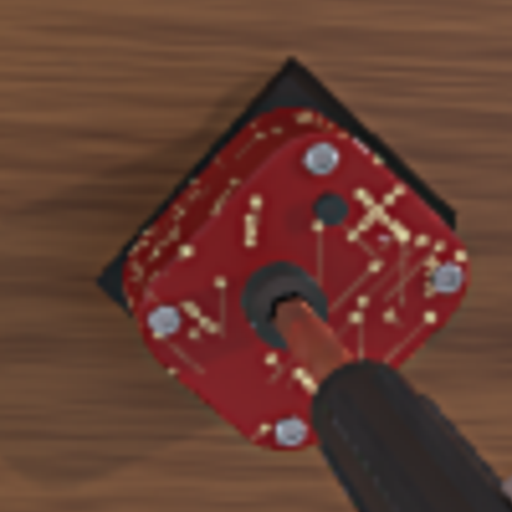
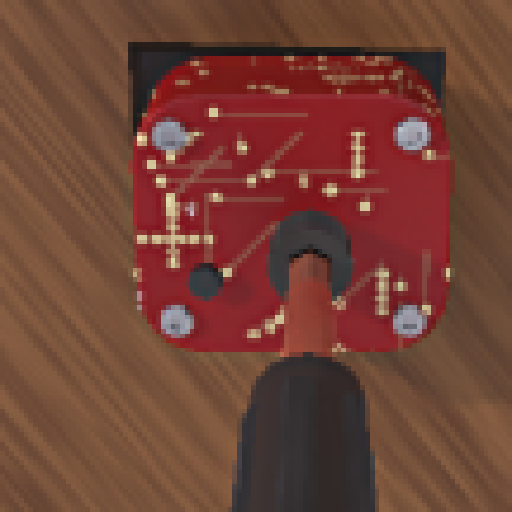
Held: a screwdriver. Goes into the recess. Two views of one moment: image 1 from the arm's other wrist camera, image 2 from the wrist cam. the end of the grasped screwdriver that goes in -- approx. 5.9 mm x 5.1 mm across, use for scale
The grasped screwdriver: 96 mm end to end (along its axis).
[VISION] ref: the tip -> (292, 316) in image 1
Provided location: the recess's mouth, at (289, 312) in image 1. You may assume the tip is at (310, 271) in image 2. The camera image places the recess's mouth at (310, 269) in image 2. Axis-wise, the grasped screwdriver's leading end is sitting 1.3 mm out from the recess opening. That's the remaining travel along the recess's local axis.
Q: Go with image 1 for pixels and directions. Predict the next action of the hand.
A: It's lined up and straight, so guide it straight in.
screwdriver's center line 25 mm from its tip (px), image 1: (332, 370)
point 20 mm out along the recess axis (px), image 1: (321, 354)
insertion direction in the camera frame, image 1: [0.00, -0.36, 0.93]
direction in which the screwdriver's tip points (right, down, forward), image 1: [0.00, -0.36, 0.93]
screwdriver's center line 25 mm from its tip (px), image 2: (308, 349)
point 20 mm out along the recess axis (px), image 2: (309, 329)
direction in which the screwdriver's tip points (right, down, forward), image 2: [0.01, -0.32, 0.95]
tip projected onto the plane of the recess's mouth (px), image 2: (310, 268)
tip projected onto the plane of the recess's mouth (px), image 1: (290, 313)
